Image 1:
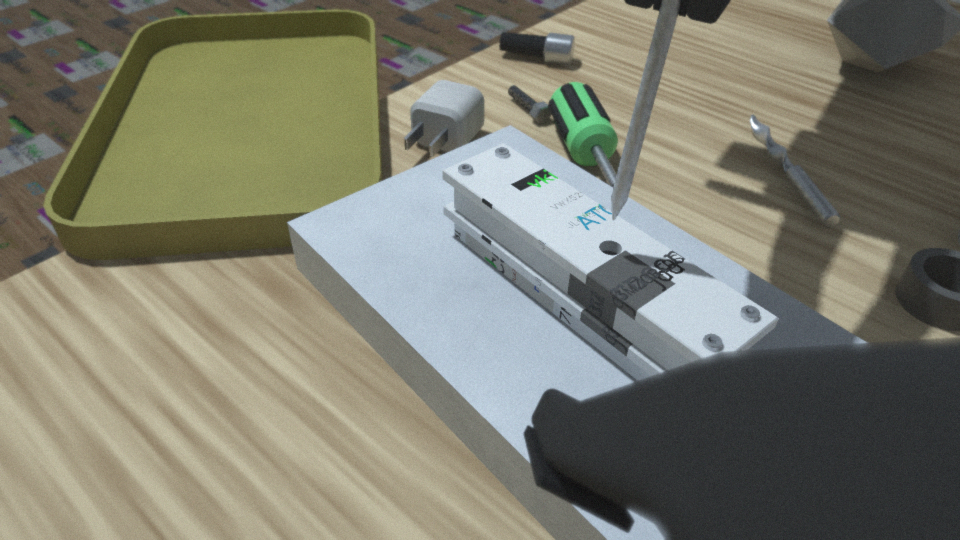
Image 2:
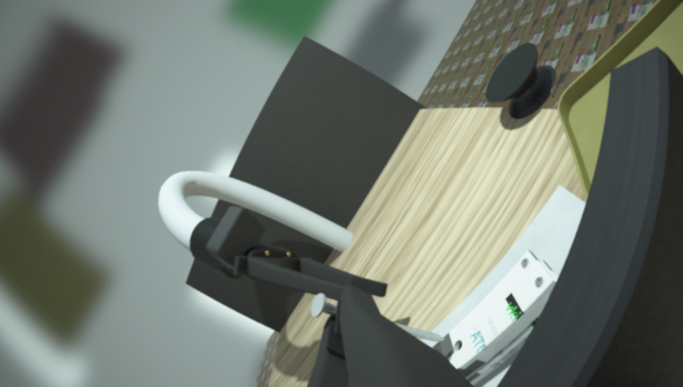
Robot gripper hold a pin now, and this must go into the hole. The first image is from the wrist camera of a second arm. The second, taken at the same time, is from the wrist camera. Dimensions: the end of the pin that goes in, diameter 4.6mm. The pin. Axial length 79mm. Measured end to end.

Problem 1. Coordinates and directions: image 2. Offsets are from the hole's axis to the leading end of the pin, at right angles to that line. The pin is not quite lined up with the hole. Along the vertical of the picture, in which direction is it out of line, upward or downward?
Upward

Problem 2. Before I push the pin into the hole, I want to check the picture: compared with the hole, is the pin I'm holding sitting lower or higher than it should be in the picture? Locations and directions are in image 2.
higher

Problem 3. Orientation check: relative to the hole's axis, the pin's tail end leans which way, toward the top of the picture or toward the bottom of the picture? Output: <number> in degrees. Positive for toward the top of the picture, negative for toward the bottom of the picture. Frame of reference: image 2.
-5

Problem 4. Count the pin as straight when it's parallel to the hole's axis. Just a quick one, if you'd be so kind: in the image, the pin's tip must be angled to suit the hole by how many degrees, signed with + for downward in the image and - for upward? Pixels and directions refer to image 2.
+5°

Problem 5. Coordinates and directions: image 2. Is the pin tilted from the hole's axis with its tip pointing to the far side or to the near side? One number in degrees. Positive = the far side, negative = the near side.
+11

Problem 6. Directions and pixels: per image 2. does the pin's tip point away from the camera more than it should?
yes

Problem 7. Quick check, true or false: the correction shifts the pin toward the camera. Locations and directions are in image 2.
True

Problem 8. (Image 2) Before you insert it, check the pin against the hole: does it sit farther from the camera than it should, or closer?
Farther

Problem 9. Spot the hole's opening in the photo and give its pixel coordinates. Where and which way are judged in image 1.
[610, 247]

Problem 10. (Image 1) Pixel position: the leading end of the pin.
[613, 220]

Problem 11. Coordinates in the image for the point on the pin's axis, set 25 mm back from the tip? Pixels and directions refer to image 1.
[635, 137]

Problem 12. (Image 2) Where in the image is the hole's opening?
[458, 345]

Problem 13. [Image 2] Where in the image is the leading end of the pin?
[444, 339]

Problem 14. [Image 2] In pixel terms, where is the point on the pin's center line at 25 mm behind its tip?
[412, 332]

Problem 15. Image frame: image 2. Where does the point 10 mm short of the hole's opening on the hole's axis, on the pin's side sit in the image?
[445, 341]

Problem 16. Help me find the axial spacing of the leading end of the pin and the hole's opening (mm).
10.7

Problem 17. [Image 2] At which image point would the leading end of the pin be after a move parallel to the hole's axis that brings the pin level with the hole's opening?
[457, 344]

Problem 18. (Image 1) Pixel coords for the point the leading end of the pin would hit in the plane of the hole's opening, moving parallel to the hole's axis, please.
[608, 249]
